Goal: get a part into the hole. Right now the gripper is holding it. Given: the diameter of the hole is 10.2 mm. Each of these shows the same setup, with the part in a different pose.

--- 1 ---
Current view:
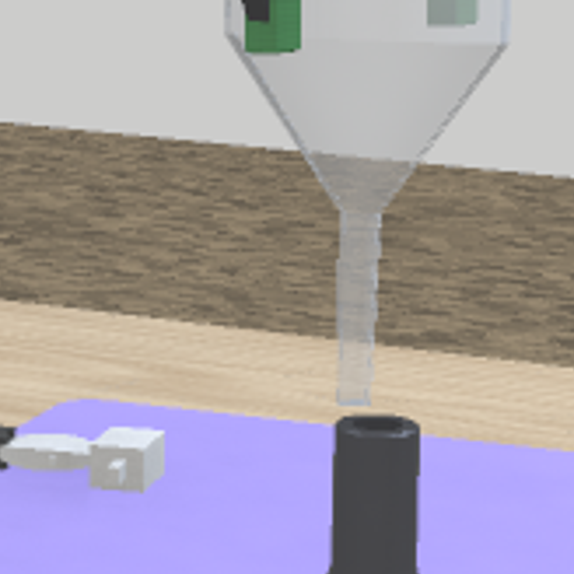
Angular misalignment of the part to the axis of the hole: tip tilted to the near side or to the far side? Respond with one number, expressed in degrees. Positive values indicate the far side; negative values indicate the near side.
-7
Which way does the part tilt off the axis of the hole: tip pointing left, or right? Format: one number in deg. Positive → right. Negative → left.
-1
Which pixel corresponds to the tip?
(353, 404)
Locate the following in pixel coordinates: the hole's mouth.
(377, 424)
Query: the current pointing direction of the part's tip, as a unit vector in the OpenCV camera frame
[-0.04, 1.00, -0.07]
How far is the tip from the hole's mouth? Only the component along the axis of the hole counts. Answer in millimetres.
2.8 mm

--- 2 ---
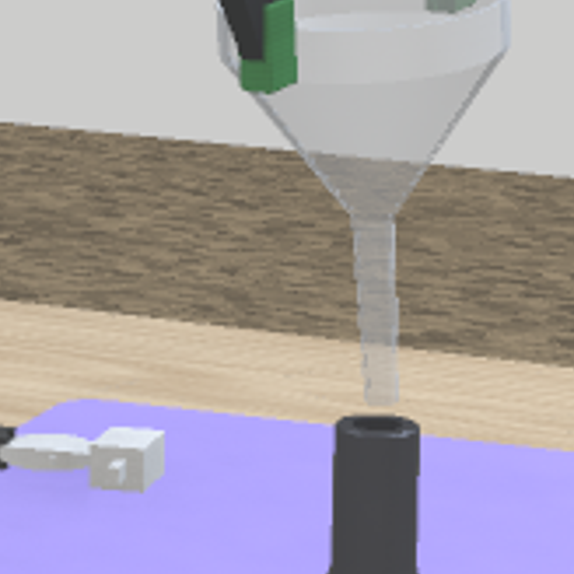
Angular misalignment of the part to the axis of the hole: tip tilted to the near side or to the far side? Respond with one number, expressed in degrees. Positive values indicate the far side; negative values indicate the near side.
6
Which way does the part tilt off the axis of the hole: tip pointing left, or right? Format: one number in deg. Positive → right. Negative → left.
4
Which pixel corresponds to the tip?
(381, 400)
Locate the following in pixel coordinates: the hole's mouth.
(377, 424)
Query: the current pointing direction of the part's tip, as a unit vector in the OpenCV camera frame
[0.05, 0.99, 0.16]
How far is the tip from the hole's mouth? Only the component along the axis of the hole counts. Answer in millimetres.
3.5 mm

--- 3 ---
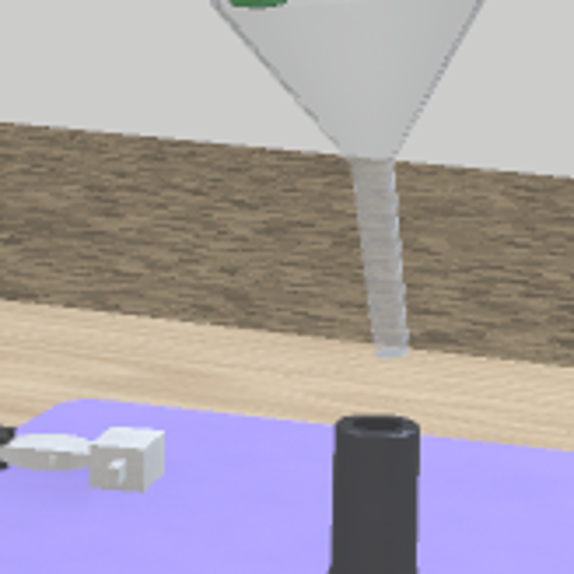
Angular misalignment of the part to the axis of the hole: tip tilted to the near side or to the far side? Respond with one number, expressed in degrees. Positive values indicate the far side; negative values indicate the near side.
-2
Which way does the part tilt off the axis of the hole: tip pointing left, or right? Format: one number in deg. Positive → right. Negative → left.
7
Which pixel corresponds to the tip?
(391, 354)
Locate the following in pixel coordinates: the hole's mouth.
(377, 424)
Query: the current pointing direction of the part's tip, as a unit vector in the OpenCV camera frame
[0.10, 0.99, 0.01]
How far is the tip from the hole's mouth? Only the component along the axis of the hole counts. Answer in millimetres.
13.9 mm

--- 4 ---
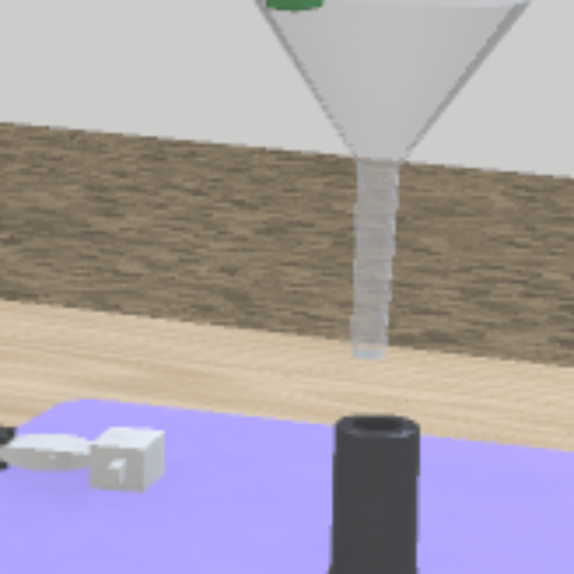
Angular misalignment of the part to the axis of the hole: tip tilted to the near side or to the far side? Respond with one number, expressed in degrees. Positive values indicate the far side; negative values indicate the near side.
-3
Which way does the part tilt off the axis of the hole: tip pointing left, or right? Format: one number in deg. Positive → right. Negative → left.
-2
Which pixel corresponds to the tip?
(368, 356)
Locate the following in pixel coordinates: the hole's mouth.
(377, 424)
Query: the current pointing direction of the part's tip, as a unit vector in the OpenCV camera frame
[-0.05, 1.00, 0.01]
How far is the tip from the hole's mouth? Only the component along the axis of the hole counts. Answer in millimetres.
12.1 mm

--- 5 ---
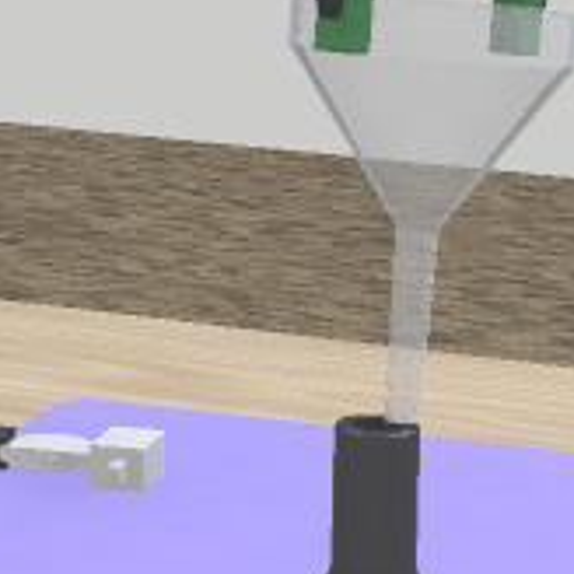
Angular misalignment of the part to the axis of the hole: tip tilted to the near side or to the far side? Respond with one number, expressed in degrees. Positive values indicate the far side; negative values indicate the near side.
-6
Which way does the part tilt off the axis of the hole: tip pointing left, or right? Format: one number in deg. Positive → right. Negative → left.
-3
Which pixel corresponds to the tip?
(401, 420)
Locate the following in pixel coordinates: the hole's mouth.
(377, 424)
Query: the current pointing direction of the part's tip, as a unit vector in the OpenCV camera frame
[-0.08, 1.00, -0.04]
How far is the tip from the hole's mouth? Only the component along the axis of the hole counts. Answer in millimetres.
0.9 mm

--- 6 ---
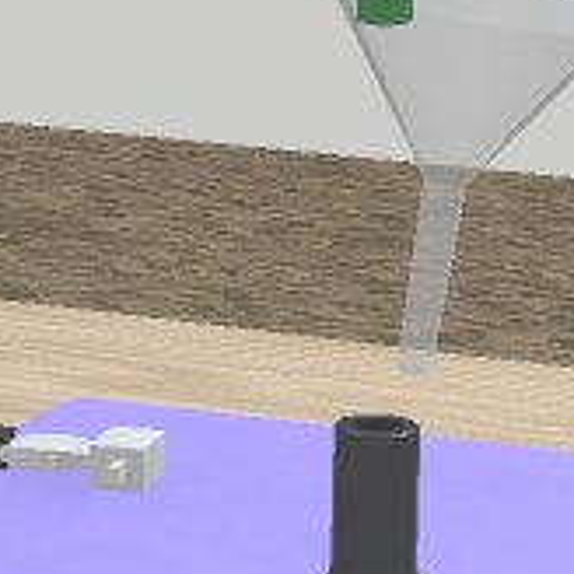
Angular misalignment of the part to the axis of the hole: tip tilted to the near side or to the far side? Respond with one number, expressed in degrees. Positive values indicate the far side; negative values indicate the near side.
-2
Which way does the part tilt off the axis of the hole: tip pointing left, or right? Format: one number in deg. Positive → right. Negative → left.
-8
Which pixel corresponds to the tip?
(413, 372)
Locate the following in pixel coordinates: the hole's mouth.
(377, 424)
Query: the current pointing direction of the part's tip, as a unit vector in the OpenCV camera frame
[-0.16, 0.99, 0.02]
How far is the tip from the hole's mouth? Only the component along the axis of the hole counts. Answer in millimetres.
11.3 mm

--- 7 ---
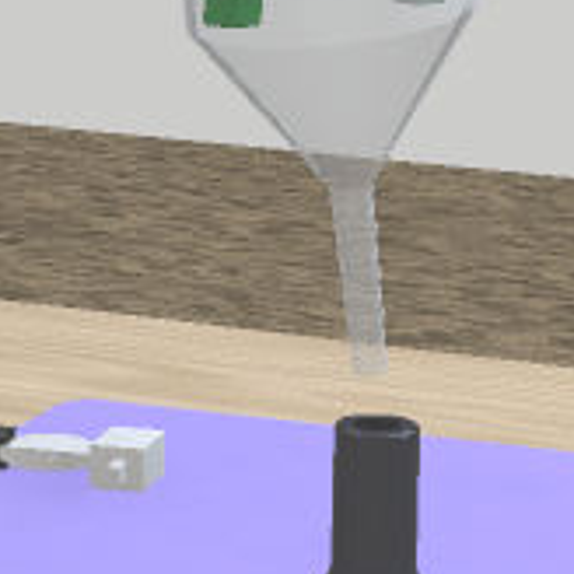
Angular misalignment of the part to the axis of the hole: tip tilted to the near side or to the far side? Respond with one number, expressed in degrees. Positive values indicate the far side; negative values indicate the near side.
5
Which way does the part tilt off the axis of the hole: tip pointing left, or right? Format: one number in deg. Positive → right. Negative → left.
7
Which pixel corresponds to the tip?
(370, 372)
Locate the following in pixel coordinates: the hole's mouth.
(377, 424)
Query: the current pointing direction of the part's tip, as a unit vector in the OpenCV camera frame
[0.11, 0.99, 0.13]
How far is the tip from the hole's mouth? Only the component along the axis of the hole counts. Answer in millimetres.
10.2 mm

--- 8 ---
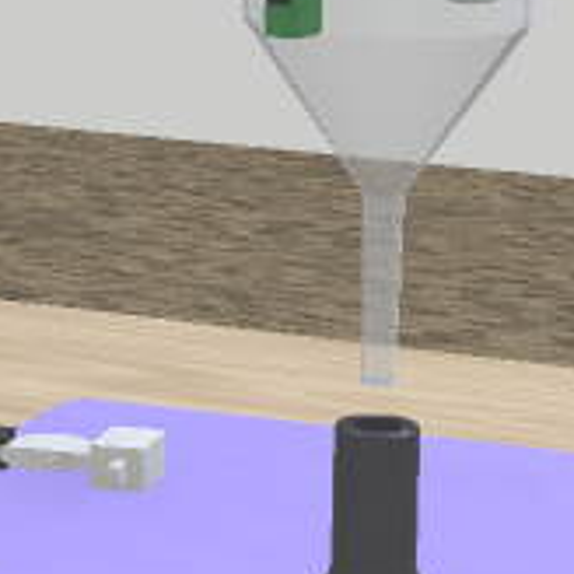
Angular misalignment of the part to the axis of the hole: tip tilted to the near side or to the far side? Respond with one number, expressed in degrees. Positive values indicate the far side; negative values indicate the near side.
0
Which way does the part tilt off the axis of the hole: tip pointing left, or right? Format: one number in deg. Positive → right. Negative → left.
0
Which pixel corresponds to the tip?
(378, 383)
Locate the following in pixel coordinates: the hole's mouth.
(377, 424)
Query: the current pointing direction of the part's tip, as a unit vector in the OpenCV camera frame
[-0.02, 1.00, 0.05]
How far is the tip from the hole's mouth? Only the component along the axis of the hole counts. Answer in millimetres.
8.1 mm
